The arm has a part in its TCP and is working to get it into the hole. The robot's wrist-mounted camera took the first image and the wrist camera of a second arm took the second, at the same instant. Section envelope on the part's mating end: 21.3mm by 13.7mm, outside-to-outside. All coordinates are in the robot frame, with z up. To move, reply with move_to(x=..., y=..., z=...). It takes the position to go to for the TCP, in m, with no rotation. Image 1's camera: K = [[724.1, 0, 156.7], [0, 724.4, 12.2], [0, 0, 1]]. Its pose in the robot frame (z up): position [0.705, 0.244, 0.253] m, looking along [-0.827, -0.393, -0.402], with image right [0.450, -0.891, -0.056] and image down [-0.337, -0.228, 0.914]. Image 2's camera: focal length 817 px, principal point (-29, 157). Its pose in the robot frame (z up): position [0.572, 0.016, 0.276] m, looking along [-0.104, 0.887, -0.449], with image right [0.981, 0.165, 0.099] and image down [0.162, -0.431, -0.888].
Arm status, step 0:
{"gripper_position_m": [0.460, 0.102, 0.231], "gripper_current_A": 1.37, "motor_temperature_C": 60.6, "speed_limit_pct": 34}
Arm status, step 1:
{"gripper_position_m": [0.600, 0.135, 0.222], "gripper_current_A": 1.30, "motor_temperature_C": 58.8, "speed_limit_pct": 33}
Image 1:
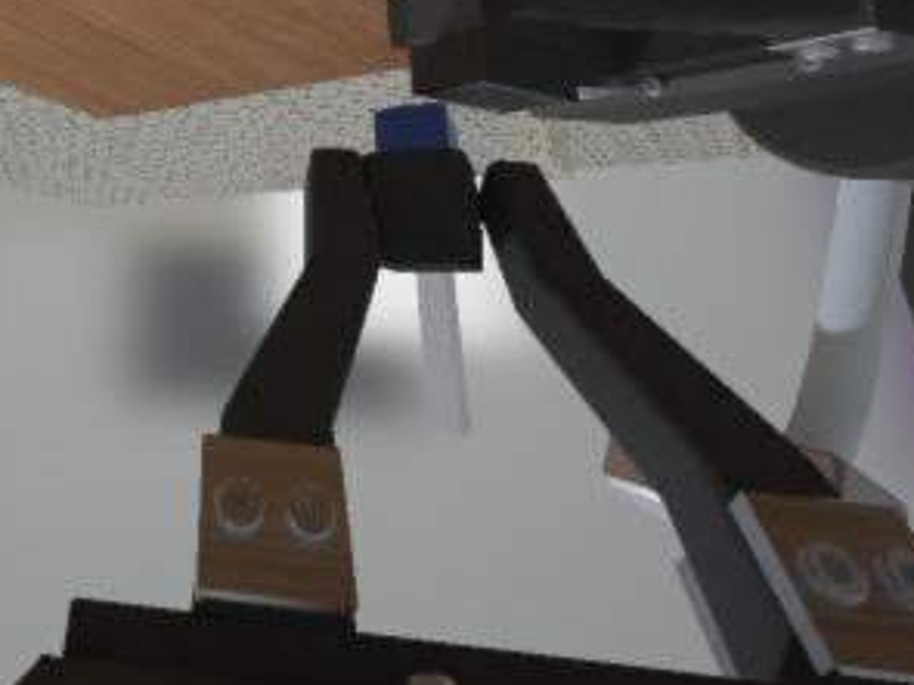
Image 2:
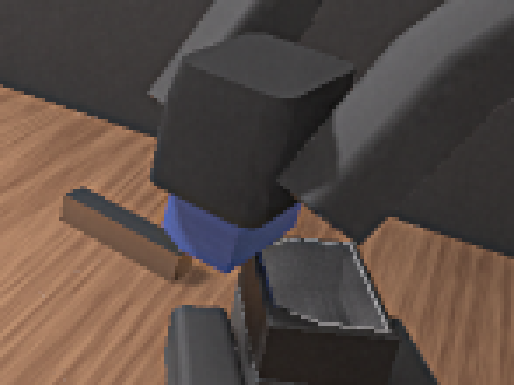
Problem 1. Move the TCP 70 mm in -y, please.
move_to(x=0.600, y=0.065, z=0.222)
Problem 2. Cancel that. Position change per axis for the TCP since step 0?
[0.140, 0.033, -0.009]
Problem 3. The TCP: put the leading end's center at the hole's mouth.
move_to(x=0.614, y=0.128, z=0.220)
